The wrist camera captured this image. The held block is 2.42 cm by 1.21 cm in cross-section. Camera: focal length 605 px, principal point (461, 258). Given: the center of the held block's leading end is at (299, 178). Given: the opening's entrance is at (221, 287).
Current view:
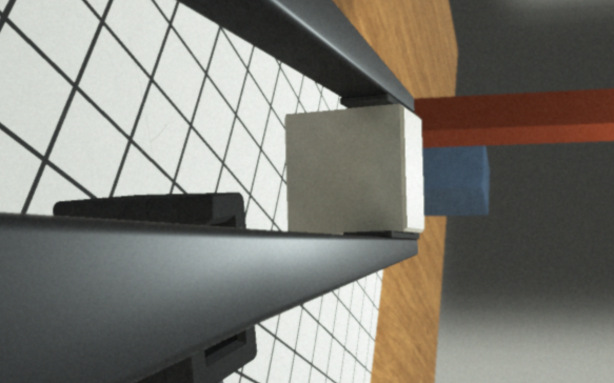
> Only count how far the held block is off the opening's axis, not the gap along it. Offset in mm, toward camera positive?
-11 mm
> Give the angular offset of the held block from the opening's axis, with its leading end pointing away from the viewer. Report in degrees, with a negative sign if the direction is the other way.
4
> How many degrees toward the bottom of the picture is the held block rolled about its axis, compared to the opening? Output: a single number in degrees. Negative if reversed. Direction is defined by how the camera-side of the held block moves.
-9
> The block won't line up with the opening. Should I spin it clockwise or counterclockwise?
Spin it 9° counterclockwise.
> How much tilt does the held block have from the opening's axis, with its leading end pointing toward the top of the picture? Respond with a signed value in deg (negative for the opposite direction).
-1
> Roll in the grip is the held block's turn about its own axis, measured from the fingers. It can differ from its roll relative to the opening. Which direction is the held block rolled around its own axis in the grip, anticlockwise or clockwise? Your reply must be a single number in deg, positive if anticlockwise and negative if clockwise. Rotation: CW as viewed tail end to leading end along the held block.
0
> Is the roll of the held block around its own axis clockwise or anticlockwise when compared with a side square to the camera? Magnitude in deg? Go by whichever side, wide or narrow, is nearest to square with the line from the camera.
Clockwise, 8°
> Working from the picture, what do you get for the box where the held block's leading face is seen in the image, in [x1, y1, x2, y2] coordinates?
[284, 118, 312, 233]
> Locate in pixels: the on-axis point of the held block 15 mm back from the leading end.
(365, 174)
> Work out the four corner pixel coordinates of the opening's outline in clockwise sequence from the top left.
(196, 228), (232, 221), (243, 339), (209, 359)
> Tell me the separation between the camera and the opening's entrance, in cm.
12.8 cm
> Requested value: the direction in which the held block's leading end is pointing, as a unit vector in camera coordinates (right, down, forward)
[-0.97, 0.02, 0.23]
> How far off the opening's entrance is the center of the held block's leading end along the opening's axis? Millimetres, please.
12 mm
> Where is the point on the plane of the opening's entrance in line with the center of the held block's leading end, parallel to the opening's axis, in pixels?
(246, 179)
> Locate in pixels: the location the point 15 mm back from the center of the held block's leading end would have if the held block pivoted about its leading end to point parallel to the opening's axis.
(367, 176)
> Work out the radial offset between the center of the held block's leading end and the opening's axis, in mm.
25 mm
